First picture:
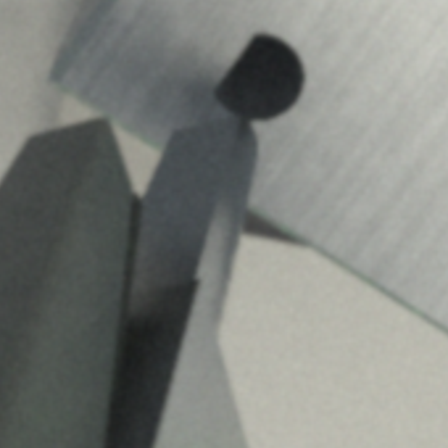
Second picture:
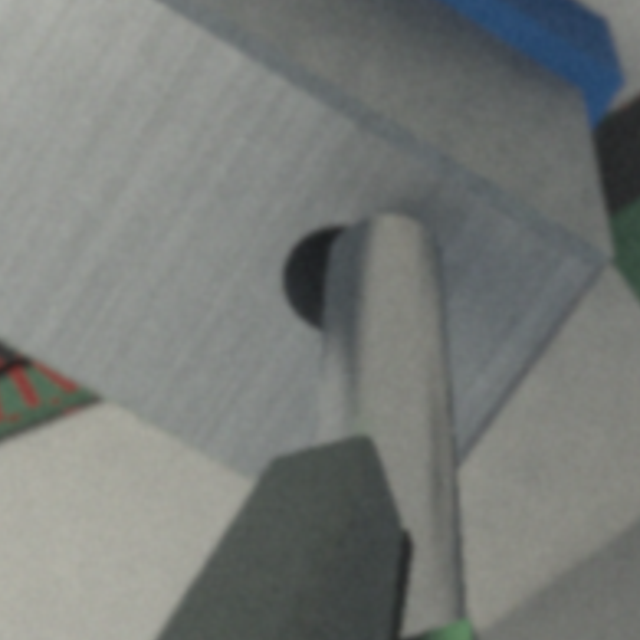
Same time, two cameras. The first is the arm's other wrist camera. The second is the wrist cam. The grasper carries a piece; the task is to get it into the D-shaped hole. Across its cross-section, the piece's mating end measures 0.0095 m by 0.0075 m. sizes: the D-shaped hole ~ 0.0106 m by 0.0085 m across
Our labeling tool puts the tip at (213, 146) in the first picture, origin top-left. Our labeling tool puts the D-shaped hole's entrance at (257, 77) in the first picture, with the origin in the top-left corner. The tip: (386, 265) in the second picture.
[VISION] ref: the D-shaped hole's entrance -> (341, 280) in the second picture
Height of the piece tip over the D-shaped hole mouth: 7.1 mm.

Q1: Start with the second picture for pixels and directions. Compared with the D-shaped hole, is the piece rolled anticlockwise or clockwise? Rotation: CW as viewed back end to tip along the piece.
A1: Clockwise

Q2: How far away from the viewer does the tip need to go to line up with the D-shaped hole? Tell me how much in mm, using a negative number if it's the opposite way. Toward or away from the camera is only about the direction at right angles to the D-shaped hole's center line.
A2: +5.6

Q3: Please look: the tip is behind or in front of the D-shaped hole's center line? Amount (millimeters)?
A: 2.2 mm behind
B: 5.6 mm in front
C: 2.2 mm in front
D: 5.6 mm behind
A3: B

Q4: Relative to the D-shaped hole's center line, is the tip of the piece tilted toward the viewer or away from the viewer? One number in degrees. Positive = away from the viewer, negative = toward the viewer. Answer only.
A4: -6.5

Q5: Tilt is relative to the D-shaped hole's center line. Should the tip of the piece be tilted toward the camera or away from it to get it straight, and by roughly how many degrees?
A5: Away from the camera, 6.5°

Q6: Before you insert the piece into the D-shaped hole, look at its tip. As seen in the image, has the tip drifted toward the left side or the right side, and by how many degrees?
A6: The left side, 5.8 degrees
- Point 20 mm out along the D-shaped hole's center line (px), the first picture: (256, 167)
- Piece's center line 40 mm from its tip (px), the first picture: (147, 347)
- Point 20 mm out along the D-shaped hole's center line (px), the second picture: (311, 395)
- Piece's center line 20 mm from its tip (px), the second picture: (385, 420)
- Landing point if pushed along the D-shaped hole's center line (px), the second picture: (392, 230)
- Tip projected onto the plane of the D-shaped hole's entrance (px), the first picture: (216, 115)

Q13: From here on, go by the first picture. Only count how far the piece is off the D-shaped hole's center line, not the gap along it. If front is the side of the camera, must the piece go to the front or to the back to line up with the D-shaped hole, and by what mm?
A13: To the front, 4.9 mm.

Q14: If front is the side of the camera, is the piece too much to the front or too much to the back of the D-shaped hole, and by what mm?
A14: Too much to the back, 4.9 mm.
